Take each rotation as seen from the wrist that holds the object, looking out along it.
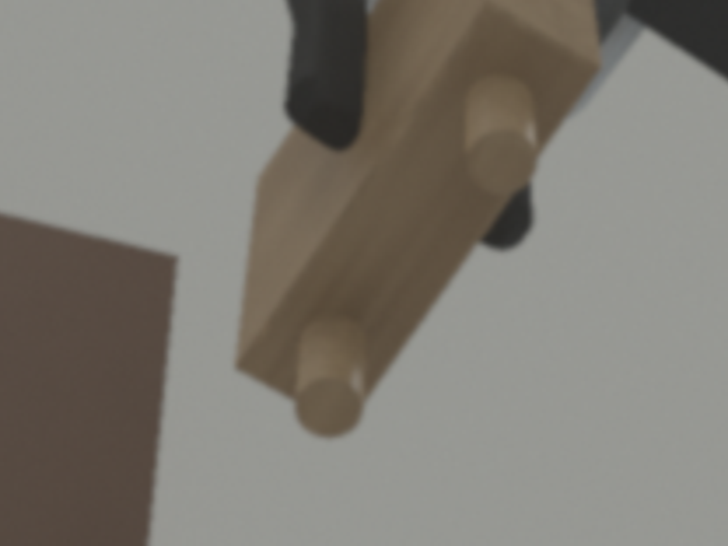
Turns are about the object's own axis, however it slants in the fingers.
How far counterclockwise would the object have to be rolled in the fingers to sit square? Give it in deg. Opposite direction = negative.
2

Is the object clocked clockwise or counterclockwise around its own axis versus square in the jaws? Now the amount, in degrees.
Clockwise, 2°

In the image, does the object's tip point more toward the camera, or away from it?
Toward
